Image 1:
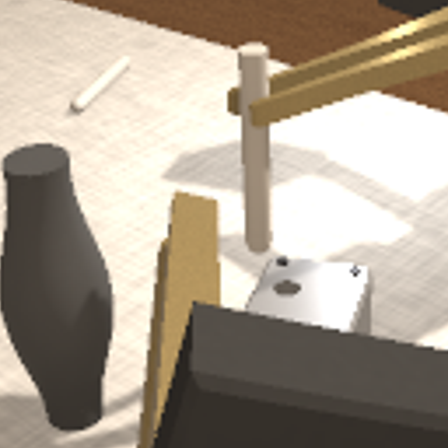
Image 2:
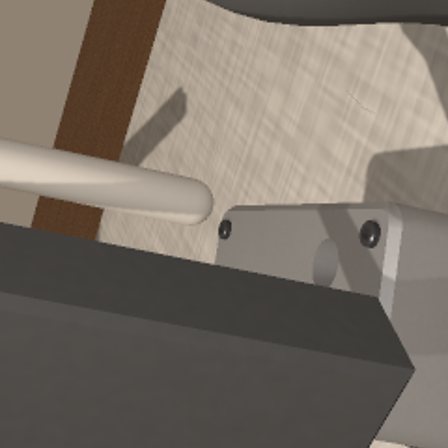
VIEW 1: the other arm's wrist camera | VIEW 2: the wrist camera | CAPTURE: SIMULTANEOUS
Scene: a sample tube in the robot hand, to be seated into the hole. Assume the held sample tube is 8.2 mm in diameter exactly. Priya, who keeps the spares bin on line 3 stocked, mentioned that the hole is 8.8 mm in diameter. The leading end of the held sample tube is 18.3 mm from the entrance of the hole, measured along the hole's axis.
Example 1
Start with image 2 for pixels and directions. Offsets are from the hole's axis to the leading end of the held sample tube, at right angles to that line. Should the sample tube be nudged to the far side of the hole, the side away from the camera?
No
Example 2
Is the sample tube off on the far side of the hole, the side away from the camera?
Yes
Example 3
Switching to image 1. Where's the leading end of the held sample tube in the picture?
[259, 251]
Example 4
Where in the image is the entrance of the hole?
[286, 288]
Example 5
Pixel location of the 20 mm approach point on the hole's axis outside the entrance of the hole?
[286, 235]
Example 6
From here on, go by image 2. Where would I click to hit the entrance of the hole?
[325, 264]
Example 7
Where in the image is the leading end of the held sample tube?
[211, 206]
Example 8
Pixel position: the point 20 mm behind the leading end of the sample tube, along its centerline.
[102, 183]
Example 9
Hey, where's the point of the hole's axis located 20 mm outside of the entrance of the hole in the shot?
[214, 242]
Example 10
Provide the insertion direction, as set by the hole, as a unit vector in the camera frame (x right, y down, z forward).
[0.96, 0.21, 0.16]
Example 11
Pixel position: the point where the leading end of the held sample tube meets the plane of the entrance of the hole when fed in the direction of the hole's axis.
[307, 226]
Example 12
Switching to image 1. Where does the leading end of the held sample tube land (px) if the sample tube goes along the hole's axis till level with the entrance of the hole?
[260, 299]
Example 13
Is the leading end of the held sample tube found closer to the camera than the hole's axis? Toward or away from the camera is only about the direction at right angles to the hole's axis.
yes
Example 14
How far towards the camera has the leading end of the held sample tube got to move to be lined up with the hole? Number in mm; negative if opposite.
-6.1
